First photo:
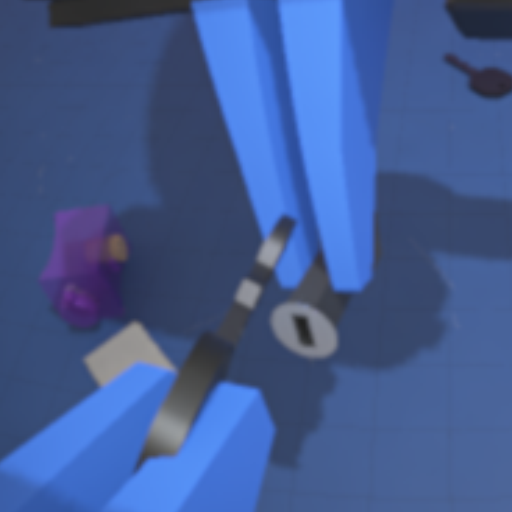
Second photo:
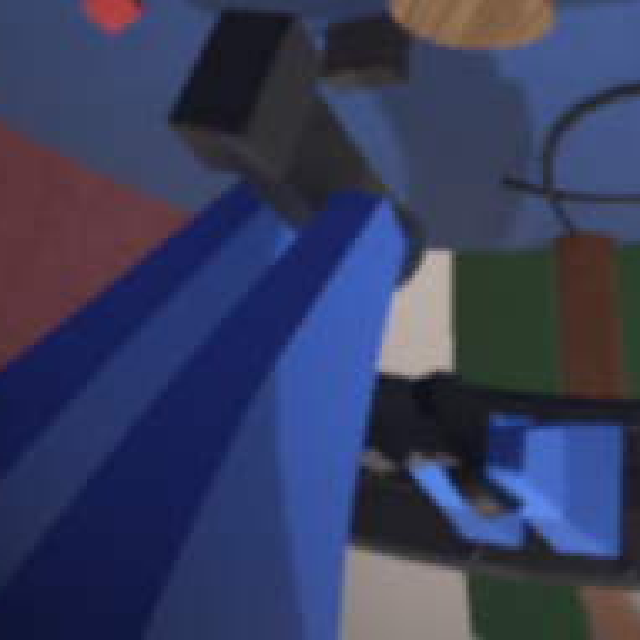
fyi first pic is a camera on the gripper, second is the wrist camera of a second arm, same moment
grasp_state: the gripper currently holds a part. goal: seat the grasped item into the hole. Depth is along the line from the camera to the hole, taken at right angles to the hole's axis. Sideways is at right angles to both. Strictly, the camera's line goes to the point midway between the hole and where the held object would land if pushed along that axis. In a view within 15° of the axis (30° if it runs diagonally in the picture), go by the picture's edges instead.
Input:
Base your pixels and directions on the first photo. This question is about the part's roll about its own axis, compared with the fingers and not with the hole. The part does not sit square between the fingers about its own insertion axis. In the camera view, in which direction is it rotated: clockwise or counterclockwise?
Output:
Clockwise

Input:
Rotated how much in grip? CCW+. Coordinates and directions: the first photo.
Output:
-30°

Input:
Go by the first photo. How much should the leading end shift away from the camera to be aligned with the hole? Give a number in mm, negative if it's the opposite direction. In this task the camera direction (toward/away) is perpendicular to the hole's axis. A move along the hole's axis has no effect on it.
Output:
+22.2

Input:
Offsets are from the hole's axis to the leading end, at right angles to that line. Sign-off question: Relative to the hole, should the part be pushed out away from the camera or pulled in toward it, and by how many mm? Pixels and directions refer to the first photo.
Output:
Out away from the camera, 22.2 mm

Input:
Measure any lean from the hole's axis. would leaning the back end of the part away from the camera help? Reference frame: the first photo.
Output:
no

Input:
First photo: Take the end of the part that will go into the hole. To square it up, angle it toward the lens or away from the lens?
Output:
Away from the lens

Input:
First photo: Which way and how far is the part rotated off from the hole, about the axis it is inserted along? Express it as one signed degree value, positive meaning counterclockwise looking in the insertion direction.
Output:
-30°

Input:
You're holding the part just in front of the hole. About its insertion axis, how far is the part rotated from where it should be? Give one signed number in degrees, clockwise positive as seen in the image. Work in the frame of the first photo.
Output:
+30°
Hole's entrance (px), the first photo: (303, 331)
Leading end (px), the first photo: (289, 220)
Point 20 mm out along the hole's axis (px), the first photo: (263, 405)
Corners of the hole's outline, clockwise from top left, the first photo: (290, 313), (307, 315), (316, 348), (300, 345)
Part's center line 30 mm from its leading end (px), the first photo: (215, 362)
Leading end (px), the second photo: (357, 443)
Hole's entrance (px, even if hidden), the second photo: (375, 247)
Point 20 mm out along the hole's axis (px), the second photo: (427, 302)
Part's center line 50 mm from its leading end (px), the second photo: (484, 444)
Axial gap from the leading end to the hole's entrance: 0.4 mm
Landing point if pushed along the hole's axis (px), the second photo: (356, 442)
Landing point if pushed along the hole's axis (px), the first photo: (290, 219)
